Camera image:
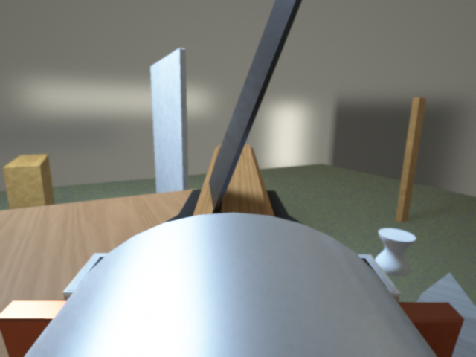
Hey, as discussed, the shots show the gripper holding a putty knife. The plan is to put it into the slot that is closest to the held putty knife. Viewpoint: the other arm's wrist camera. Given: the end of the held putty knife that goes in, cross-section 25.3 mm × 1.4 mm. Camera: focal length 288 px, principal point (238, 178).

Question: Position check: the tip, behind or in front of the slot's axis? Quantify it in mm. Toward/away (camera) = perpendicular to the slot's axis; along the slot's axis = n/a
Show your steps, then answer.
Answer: Tip at (211, 195), slot at (218, 203)
Gap along the axis ≈ 0.9 mm
Pushed straight in, it lands at (211, 198)
Its miss has a component of 5.9 px away from the viewer
Scale that way ≈ 1.16 px/mm
Offset = 5.9 / 1.16 = 5.1 mm
=> Behind, 5.1 mm

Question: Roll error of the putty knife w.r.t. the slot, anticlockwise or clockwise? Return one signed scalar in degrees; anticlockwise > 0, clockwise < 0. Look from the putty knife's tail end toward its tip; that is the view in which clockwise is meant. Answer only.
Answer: +9

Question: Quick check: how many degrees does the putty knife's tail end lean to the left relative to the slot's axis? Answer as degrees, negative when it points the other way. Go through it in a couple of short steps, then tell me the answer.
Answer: Tip at (211, 195)
50 mm back along its center line: (272, 36)
If it were straight, that would be at (209, 22)
The difference has a component of 63.5 px to the right
At about 3.64 px/mm, that's 63.5 / 3.64 = 17.4 mm
Its tail end leans asin(17.4 / 50) = 20° that way, so its tip points to the left
=> -20

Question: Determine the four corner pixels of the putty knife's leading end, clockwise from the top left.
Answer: (208, 182), (210, 183), (215, 211), (213, 210)

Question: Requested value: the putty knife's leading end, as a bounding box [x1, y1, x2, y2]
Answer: [208, 182, 215, 211]

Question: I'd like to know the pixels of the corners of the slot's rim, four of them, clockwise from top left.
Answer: (216, 189), (223, 189), (219, 222), (210, 222)

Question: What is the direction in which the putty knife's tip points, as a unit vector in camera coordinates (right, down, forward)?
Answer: [-0.36, 0.89, 0.27]
